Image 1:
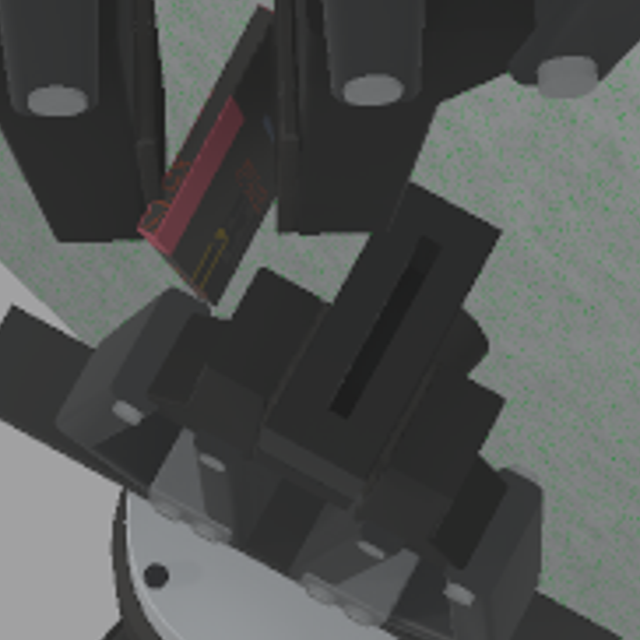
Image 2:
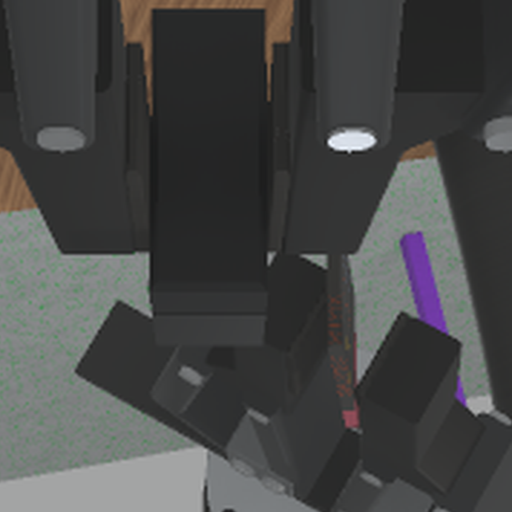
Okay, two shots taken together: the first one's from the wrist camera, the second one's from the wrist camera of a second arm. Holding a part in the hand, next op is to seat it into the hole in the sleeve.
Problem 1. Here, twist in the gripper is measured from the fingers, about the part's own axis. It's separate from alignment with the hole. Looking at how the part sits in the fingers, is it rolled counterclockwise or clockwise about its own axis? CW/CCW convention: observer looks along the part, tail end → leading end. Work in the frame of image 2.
Clockwise
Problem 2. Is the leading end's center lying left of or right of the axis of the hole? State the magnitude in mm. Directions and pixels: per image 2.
Right, 18.3 mm
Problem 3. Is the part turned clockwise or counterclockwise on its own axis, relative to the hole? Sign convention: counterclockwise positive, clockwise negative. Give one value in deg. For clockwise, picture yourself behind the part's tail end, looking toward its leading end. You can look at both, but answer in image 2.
-1
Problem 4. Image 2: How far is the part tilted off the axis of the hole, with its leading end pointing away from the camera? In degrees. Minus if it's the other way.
8
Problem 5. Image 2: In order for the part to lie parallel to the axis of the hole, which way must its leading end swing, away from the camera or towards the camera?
Towards
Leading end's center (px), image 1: [260, 208]
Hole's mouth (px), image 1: [385, 326]
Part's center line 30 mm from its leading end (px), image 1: [210, 127]
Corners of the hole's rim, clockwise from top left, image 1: [421, 234], [443, 246], [347, 419], [325, 408]
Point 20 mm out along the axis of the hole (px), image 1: [408, 279]
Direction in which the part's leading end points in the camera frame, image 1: [0.18, 0.07, 0.98]
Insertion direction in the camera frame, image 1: [-0.04, 0.13, 0.99]
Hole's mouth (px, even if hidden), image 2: [209, 217]
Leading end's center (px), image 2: [333, 271]
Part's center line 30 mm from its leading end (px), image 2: [349, 355]
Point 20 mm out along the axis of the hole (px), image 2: [210, 265]
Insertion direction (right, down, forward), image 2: [0.00, -0.19, -0.98]
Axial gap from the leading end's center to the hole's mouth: 20.0 mm
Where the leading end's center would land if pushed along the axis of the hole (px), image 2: [344, 223]
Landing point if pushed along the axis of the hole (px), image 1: [250, 261]
